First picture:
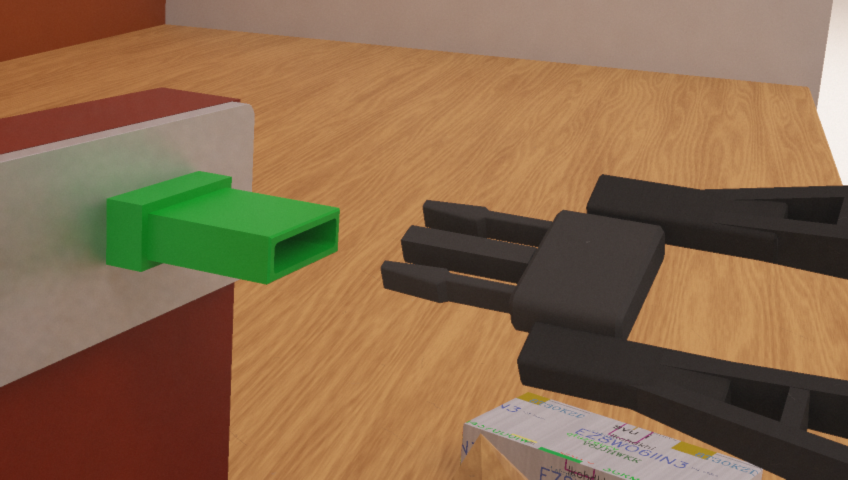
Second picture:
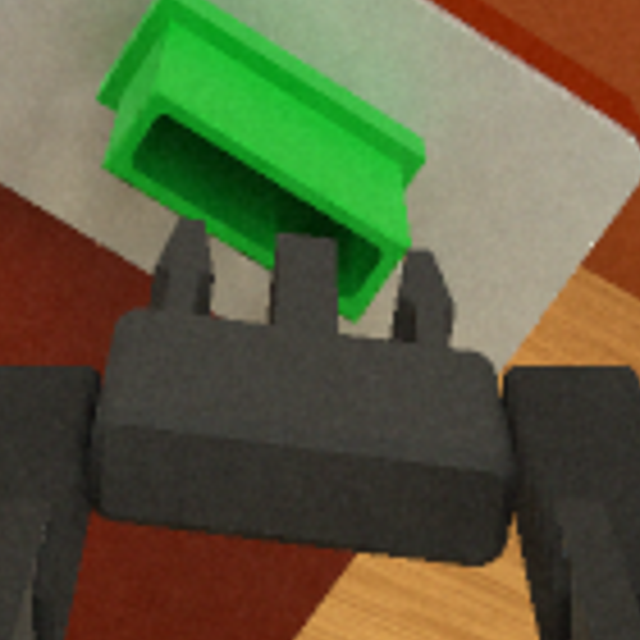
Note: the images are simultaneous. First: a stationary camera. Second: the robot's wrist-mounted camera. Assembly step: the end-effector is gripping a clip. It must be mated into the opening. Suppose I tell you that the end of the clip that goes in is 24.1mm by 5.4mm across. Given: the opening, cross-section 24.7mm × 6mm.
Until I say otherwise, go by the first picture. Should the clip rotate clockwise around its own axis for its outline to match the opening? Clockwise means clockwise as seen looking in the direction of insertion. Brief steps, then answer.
Across its tip, its midline runs from [404, 231] to [407, 254]
Matched to the opening, that would run from [406, 229] to [405, 256]
So it's rolled about 25° counterclockwise
Answer: Yes
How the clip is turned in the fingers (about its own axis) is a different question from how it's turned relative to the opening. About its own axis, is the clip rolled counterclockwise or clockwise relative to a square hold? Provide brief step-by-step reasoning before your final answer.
Across its tip, its midline runs from [404, 231] to [407, 254]
Square in the fingers, that would run from [403, 233] to [408, 252]
So it's rolled about 8° clockwise
Answer: Clockwise
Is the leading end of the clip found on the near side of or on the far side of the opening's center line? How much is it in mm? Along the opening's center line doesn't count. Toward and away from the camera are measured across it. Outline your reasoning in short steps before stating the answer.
The first picture: tip at [406, 243], opening at [306, 245]
The second picture: tip at [301, 264], opening at [257, 208]
Let g be the gap along the axis, d the offset away from the first picture's camera, and s the offset downward in the first picture
s ≈ -4.0 mm
In the first picture it looks 18.5 mm out along the axis: 0.89 g + 0.46 d = 18.5
In the second picture it looks 4.0 mm across the axis (right is positive): 0.69 d - 0.73 s = 4.0
Solving: g = 20.0 mm, d = 1.6 mm
Answer: 1.6 mm to the far side
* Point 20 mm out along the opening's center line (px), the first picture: [398, 262]
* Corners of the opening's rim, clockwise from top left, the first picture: [274, 243], [336, 217], [335, 246], [273, 274]
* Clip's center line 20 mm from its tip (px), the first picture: [503, 261]
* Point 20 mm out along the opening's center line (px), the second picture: [252, 278]
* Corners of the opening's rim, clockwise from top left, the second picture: [160, 110], [386, 251], [350, 303], [125, 164]
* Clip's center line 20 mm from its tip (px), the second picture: [301, 348]
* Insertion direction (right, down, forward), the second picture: [0.00, -0.37, 0.93]
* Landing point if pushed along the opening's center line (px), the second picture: [301, 195]
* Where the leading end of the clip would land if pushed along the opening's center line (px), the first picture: [314, 225]
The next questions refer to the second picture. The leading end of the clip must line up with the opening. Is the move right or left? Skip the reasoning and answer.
Left
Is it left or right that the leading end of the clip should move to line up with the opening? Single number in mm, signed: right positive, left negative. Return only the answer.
-4.1
